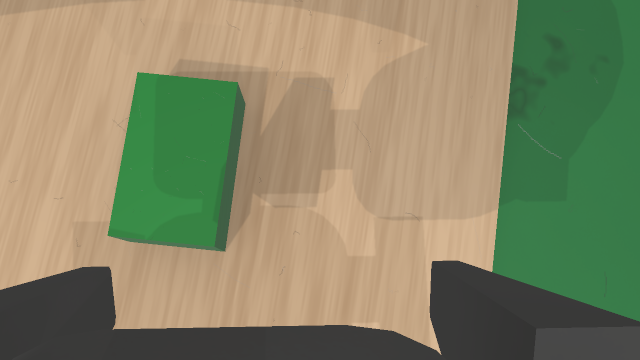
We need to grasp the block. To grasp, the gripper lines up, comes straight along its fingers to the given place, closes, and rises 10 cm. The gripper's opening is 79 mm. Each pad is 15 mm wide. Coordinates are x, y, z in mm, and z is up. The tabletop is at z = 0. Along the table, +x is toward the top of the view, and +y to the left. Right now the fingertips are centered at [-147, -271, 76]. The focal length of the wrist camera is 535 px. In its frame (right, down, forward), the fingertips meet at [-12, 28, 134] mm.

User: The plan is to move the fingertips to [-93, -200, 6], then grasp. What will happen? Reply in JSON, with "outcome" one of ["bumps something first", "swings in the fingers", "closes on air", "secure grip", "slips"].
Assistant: {"outcome": "bumps something first"}

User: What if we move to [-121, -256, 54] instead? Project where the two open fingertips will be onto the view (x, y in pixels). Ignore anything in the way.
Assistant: [96, 205] and [361, 201]

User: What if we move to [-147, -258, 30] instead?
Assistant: [124, 293] and [362, 289]

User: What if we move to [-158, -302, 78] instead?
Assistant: [236, 340] and [560, 334]

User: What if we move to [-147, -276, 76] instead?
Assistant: [133, 293] and [450, 288]

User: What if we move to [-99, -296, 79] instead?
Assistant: [219, 106] and [519, 102]

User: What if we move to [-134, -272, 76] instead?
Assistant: [123, 241] and [434, 236]
